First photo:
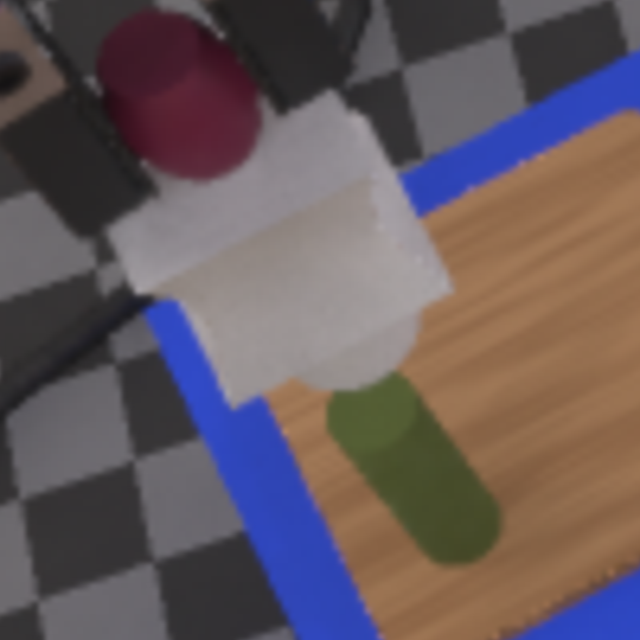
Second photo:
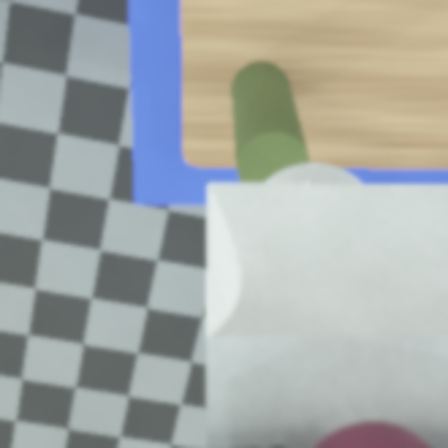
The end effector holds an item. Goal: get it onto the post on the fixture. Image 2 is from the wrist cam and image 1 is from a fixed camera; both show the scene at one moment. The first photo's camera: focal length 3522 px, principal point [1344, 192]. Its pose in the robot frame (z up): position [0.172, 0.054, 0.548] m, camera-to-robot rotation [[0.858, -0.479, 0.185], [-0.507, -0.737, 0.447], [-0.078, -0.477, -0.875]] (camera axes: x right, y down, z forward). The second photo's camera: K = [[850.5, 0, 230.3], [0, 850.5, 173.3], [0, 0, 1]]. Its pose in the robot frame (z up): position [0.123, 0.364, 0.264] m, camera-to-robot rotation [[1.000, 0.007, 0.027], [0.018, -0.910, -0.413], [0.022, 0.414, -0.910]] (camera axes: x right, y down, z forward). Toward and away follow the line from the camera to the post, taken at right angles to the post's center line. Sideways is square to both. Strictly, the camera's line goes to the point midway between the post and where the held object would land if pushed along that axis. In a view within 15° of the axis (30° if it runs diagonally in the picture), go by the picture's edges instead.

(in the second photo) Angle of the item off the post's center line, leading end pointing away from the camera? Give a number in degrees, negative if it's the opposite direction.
0
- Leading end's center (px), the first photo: [349, 327]
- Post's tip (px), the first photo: [371, 409]
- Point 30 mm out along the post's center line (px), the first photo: [294, 308]
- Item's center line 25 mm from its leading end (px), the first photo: [283, 236]
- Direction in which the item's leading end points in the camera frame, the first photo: [0.08, 0.48, 0.88]
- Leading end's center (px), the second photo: [310, 220]
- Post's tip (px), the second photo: [273, 167]
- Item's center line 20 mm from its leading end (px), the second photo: [327, 295]
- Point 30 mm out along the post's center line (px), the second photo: [288, 257]
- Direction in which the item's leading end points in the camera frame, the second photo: [-0.02, -0.41, 0.91]
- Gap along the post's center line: 20 mm
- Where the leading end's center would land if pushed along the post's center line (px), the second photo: [297, 165]
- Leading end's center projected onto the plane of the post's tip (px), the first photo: [397, 393]
